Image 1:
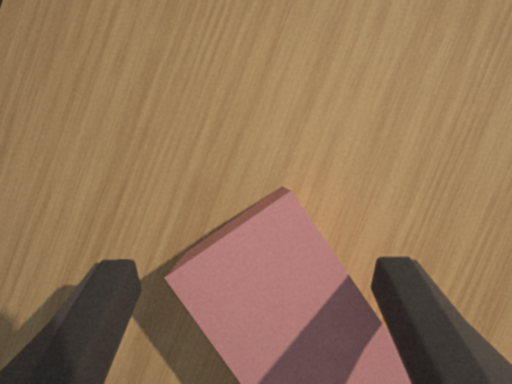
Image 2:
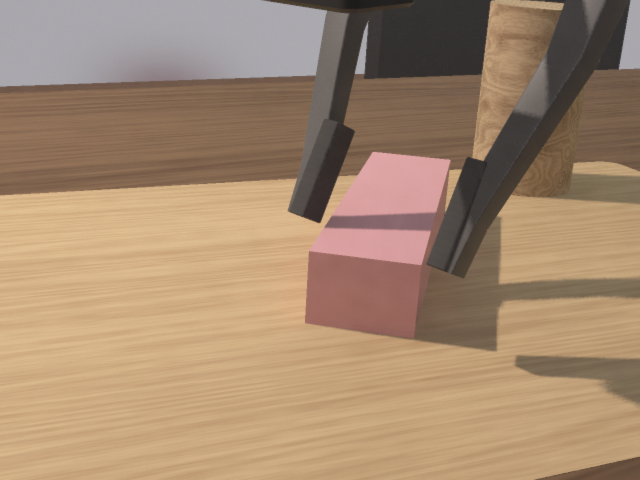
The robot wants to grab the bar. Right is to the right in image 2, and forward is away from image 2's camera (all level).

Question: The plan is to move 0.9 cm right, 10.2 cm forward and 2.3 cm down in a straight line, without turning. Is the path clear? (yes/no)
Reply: no
